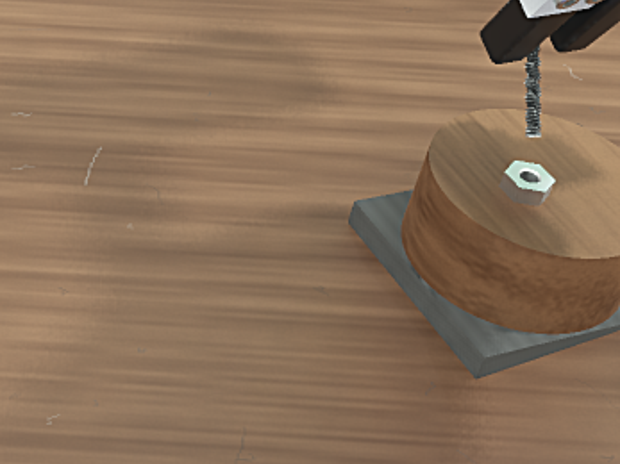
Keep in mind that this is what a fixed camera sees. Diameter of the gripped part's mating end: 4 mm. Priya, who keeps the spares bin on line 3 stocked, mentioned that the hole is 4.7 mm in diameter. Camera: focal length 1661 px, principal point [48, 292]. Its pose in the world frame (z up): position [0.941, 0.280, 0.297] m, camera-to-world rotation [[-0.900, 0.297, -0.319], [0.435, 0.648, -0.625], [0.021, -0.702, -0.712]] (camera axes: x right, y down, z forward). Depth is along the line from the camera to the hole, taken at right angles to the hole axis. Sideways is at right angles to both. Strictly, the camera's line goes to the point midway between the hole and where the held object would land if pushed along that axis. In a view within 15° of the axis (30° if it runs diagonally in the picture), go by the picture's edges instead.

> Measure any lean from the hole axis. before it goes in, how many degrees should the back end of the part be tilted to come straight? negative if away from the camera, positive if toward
+25.9°

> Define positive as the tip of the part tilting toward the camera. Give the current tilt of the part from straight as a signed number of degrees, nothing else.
25.9

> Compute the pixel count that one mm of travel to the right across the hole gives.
4.3

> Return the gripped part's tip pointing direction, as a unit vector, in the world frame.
[0.18, 0.55, -0.82]

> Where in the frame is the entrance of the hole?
[530, 176]

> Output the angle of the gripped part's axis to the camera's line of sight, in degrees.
84.0

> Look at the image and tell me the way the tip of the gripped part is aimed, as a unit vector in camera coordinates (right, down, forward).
[0.06, 0.98, 0.18]

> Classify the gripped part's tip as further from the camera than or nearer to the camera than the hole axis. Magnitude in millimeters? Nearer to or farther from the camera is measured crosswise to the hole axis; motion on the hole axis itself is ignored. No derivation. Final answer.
2.5 mm further

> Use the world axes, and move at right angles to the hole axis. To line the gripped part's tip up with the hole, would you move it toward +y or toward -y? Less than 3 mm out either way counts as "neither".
+y

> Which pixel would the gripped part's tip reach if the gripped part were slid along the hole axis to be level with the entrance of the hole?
[520, 166]

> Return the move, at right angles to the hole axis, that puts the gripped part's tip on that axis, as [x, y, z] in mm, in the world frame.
[0.1, 3.8, 0.0]

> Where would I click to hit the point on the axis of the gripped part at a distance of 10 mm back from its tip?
[533, 94]

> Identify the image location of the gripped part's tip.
[533, 136]

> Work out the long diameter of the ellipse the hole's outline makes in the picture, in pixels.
20

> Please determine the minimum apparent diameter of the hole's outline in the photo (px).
11

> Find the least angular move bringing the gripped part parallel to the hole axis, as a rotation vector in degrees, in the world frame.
[-33, 4, -4]

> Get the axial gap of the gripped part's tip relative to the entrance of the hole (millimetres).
9.2
